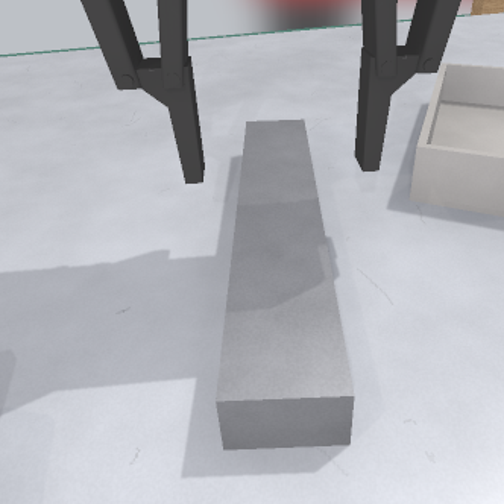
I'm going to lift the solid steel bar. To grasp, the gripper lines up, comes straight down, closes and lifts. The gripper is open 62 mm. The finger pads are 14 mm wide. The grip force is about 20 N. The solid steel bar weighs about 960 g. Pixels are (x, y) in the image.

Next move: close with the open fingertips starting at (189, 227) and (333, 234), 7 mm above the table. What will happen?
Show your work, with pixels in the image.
Way in: clear.
The fingers overlap it by 14 mm from their tips.
Width at the pads: 34 mm
Once gripped, the pads press on it about 5° from head-on.
Weight: about 960 g
Center of mass: (278, 223), 2 mm horizontally from the middle of where it's gripped
The pads can hold that.
Answer: It's held firmly, and lifts cleanly.
